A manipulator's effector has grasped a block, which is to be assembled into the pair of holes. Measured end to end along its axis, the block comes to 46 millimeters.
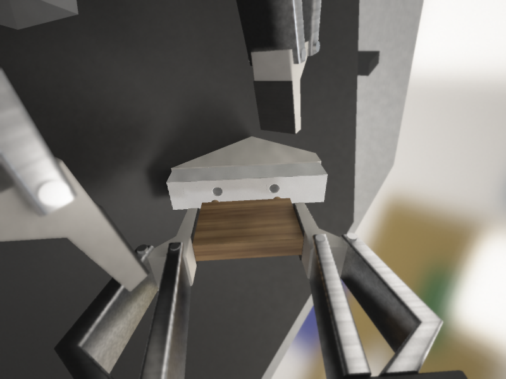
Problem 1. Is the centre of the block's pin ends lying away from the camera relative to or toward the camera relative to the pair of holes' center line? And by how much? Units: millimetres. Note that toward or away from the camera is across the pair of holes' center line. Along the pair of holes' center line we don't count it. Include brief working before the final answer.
Leading end at [246, 201], pair of holes at [245, 190]
Gap along the axis ≈ 15.6 mm
Pushed straight in, it lands at [245, 189]
Its miss has a component of 0.6 px toward the camera
Scale that way ≈ 1.18 px/mm
Offset = 0.6 / 1.18 = 0.5 mm
Final answer: toward, 0.5 mm
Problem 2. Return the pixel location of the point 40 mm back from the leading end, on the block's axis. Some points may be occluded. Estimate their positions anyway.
[248, 242]
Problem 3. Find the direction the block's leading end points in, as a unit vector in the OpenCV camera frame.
[-0.05, -0.51, 0.86]
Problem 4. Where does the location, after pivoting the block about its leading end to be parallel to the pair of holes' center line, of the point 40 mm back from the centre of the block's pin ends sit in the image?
[248, 242]
